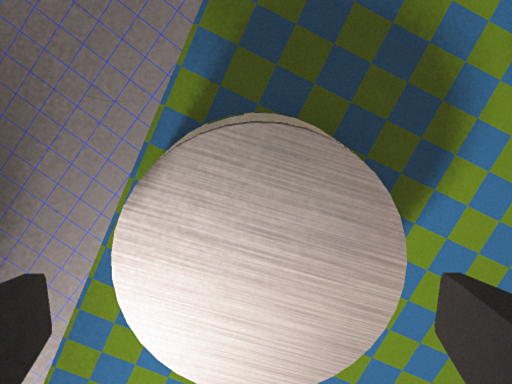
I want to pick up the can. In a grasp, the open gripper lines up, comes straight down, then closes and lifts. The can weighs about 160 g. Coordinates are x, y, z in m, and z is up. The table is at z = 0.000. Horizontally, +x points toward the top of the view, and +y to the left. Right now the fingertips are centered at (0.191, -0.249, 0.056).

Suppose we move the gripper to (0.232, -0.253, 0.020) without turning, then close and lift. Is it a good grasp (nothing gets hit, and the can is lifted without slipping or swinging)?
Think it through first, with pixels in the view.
Open fingertips: (100, 113) and (416, 116)
Their height above the table: 0.020 m
Way in: clear.
The fingers overlap it by 0.015 m from their tips.
They meet a corner or a slope.
That's too steep for friction to hold.
Answer: No.
